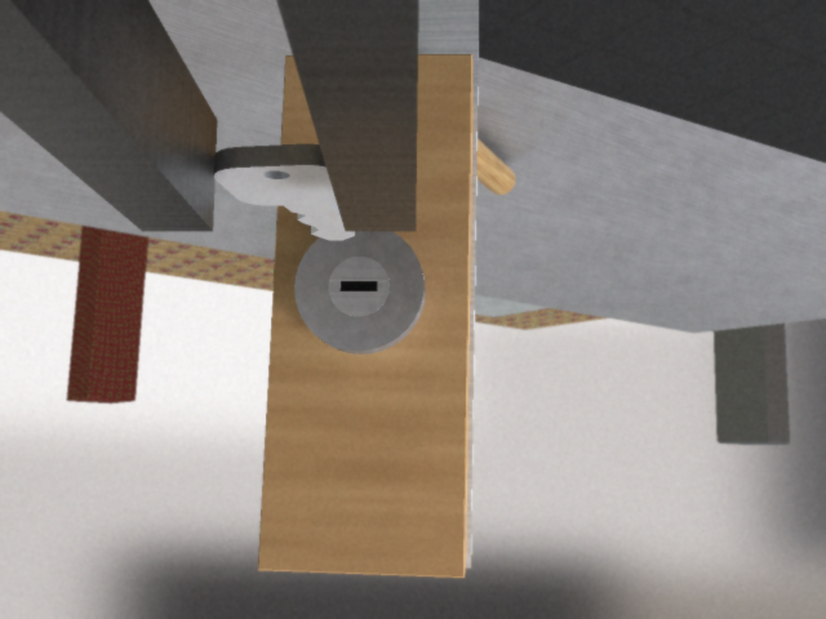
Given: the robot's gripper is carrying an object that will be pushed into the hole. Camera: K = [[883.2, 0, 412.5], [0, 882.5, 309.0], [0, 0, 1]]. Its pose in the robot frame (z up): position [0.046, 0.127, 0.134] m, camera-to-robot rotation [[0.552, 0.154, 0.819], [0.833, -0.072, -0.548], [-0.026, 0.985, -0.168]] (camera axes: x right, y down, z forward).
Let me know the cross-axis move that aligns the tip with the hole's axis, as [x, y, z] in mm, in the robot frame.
[0.0, 0.0, 3.4]

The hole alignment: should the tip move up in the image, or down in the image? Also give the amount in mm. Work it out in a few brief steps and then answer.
Tip at (336, 235), hole at (358, 286)
Gap along the axis ≈ 35.1 mm
Pushed straight in, it lands at (359, 272)
Its miss has a component of 13.9 px up in the image
Scale that way ≈ 4.14 px/mm
Offset = 13.9 / 4.14 = 3.4 mm
Final answer: Down, 3.4 mm

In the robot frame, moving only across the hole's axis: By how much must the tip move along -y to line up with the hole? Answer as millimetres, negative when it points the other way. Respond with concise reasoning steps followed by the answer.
Move right ≈ -0.1 mm, along [0.49, 0.87, -0.03]
Move down in the image ≈ 3.4 mm, along [0.01, 0.02, 1.00]
y: -0.1 × 0.87 + 3.4 × 0.02 = 0.0 mm
Final answer: 0.0

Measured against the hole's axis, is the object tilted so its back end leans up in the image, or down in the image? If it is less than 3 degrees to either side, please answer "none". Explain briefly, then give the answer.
Tip at (336, 235)
30 mm back along its center line: (297, 189)
If it were straight, that would be at (307, 188)
The difference has a component of 0.0 px up in the image
At about 5.85 px/mm, that's 0.0 / 5.85 = 0.0 mm
Its back end leans asin(0.0 / 30) = 0° that way
Final answer: none

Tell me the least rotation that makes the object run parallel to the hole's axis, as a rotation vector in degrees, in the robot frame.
[0, 0, -3]
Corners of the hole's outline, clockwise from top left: (340, 280), (377, 281), (377, 291), (340, 291)
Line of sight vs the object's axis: 19 degrees
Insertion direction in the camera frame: [0.07, 0.17, 0.98]
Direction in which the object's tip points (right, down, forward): [0.13, 0.17, 0.98]
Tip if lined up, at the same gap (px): (335, 251)
